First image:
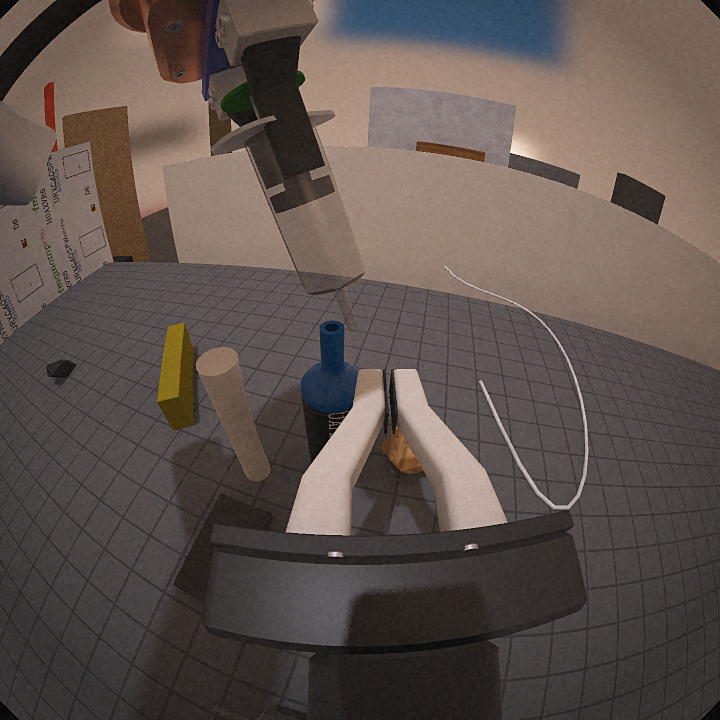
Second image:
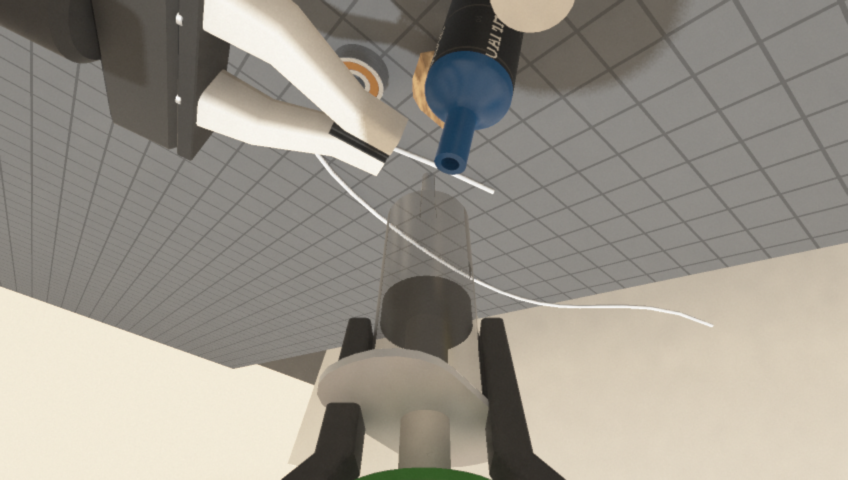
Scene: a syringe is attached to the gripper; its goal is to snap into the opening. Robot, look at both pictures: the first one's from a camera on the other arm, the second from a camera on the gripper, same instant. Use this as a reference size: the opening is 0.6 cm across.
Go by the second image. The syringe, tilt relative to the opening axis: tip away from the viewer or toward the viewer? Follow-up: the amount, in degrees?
18° away
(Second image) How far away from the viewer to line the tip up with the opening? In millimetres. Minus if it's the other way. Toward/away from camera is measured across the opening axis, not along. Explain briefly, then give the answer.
The second image: tip at [428, 177], opening at [450, 164]
The first image: tip at [353, 329], opening at [331, 327]
Let g be the gap along the axis, d the offset away from the second image's camera, and s the offset to the right in the second image
s ≈ -5.5 mm
In the second image it looks 5.9 mm out along the axis: 0.77 g + 0.64 d + 0.02 s = 5.9
In the first image it looks 8.8 mm across the axis (right is positive): 0.97 d - 0.23 s = 8.8
Solving: g = 1.3 mm, d = 7.8 mm
=> -7.8
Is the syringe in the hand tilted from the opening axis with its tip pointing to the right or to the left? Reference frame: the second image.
Left
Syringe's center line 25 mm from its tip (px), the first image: [332, 273]
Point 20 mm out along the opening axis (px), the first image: [331, 283]
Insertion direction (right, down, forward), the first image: [-0.04, 0.77, 0.64]
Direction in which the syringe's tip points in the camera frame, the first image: [0.30, 0.76, 0.57]
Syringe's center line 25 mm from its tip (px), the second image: [427, 228]
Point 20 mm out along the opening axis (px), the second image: [437, 215]
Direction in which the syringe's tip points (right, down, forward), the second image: [0.00, -0.66, 0.75]
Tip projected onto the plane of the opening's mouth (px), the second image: [429, 174]
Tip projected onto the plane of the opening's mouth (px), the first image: [353, 332]
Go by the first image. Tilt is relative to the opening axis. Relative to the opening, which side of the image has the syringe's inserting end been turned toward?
Right
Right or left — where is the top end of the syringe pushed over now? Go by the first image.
It is pushed over to the left.
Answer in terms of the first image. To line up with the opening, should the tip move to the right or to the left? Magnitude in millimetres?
8.9 mm left
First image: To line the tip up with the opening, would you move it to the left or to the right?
Left
